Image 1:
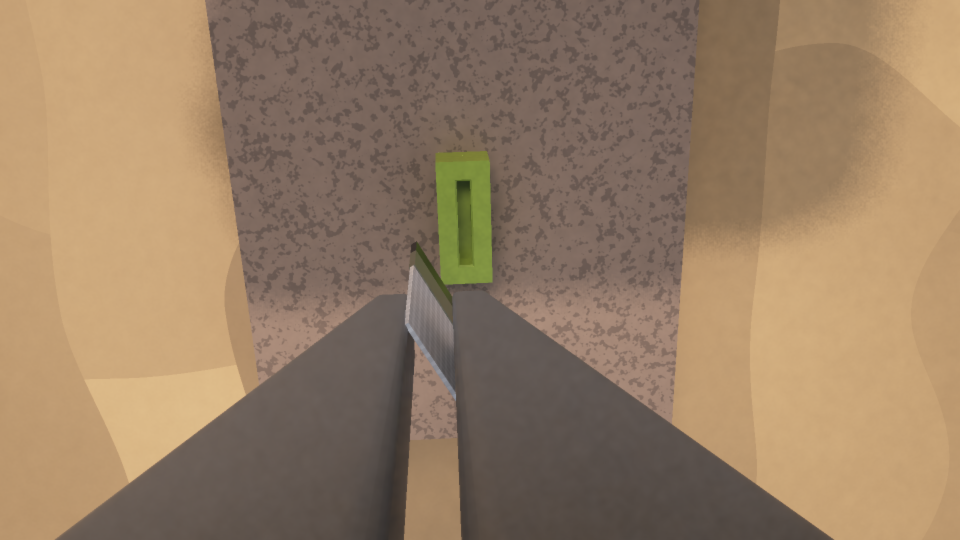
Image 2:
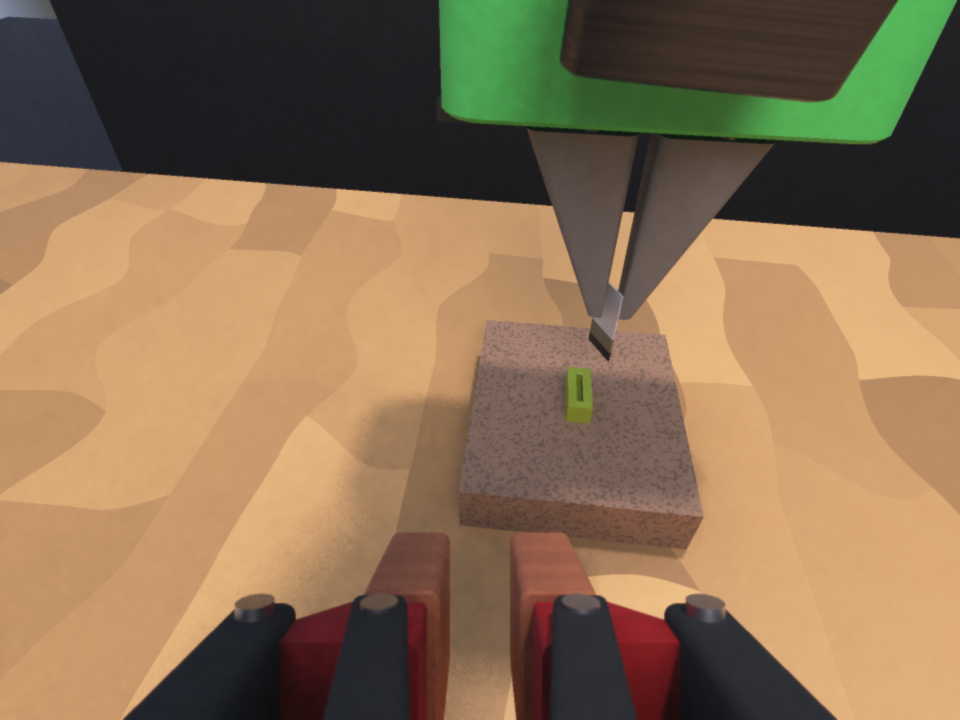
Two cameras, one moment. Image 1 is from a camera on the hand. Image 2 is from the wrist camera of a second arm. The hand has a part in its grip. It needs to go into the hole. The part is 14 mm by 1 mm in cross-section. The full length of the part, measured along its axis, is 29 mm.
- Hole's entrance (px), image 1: [464, 224]
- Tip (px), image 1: [437, 279]
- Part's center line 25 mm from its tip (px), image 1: [436, 354]
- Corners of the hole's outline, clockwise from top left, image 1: [456, 181], [470, 181], [472, 265], [459, 265]
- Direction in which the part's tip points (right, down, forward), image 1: [-0.05, -0.36, 0.93]
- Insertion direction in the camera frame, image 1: [-0.05, -0.33, 0.94]
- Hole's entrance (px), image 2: [579, 386]
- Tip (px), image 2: [598, 349]
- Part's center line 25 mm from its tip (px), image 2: [609, 294]
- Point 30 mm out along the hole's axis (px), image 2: [591, 328]
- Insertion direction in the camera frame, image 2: [-0.02, 0.74, 0.68]
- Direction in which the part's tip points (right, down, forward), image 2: [-0.02, 0.76, 0.65]
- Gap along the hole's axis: 17 mm
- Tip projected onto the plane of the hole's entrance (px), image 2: [591, 381]
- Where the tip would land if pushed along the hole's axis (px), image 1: [438, 246]

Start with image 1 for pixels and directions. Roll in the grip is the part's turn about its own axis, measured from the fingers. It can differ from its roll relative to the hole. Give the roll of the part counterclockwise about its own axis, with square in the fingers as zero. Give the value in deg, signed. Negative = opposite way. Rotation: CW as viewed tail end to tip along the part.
28

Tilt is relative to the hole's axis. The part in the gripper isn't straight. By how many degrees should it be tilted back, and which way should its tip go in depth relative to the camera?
2°, tip away from the camera

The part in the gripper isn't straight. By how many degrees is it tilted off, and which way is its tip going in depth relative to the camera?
2°, tip toward the camera

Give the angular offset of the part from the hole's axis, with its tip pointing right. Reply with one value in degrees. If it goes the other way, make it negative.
0

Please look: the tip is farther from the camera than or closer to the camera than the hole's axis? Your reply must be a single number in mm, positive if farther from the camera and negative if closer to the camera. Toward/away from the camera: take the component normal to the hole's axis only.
4

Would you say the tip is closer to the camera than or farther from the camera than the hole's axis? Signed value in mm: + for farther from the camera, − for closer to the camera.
4

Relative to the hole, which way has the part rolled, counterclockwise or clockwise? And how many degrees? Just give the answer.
Counterclockwise, 28 degrees

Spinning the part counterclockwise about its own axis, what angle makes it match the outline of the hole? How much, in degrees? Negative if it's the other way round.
-28

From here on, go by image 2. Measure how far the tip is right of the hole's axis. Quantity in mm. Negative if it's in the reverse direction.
4

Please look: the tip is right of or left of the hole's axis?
Right
